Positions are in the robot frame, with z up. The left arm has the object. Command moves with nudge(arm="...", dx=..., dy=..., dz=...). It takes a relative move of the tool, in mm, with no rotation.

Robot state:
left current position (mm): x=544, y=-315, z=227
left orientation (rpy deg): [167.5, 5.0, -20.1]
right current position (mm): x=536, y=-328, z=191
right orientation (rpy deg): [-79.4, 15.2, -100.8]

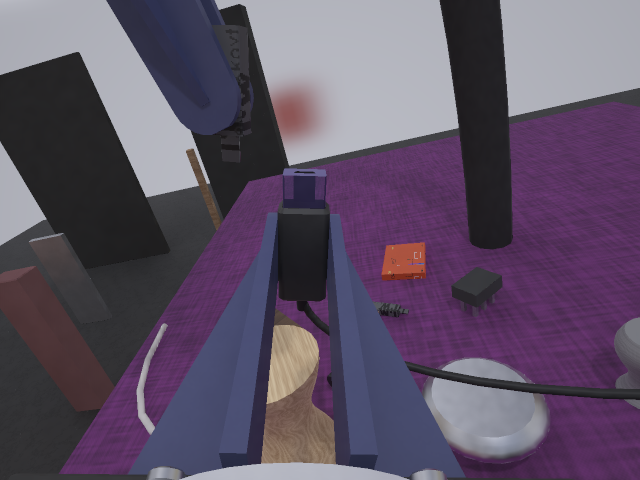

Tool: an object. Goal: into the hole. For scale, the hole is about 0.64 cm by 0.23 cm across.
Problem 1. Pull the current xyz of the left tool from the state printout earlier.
x=544, y=-315, z=227
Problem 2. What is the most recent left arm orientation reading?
[167.5, 5.0, -20.1]
